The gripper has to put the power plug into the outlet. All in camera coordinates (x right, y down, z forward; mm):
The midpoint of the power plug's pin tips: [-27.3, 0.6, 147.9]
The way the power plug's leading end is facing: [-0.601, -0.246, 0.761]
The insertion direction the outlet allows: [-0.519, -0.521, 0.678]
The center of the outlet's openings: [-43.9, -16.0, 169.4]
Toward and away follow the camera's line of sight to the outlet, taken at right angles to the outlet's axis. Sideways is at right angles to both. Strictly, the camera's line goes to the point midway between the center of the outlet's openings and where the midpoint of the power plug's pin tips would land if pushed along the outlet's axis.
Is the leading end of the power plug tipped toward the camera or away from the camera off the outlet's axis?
Away

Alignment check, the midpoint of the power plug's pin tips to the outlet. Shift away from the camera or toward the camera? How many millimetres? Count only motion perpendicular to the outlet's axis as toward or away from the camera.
0 mm

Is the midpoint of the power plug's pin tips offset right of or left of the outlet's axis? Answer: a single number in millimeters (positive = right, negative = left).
0

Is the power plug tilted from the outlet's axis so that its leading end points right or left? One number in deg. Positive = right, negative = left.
-12
